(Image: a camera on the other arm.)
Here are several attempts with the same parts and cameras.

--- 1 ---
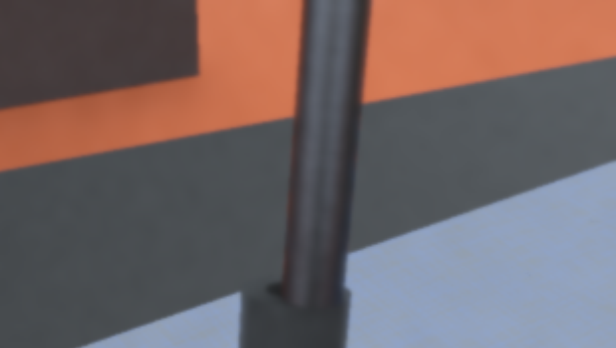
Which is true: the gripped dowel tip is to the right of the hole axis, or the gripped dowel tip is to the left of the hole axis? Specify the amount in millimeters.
1.7 mm right

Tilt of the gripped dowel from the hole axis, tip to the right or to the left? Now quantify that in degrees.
0°

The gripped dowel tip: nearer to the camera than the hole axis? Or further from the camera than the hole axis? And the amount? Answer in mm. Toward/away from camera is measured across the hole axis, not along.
3.3 mm nearer

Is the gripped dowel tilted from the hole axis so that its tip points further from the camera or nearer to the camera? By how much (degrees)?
0°

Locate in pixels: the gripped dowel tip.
[312, 298]

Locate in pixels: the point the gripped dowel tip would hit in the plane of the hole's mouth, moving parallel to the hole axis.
[312, 300]

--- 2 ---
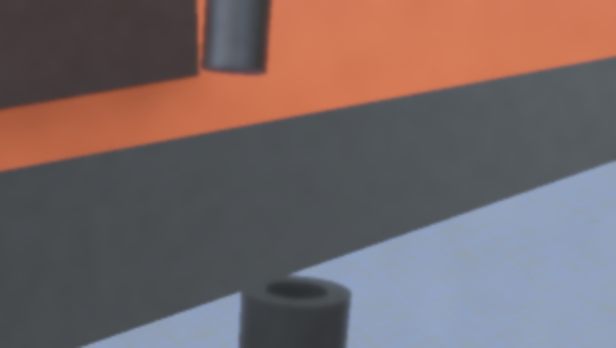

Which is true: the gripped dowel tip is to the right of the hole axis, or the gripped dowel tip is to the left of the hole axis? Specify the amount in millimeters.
7.6 mm left

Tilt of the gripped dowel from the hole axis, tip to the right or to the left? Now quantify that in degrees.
1° left

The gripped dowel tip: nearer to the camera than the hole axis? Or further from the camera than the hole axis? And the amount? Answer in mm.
0.4 mm nearer

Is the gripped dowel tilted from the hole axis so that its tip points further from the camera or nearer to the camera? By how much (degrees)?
11° nearer

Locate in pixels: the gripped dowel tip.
[233, 70]

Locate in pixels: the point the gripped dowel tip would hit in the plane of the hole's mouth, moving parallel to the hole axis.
[224, 287]
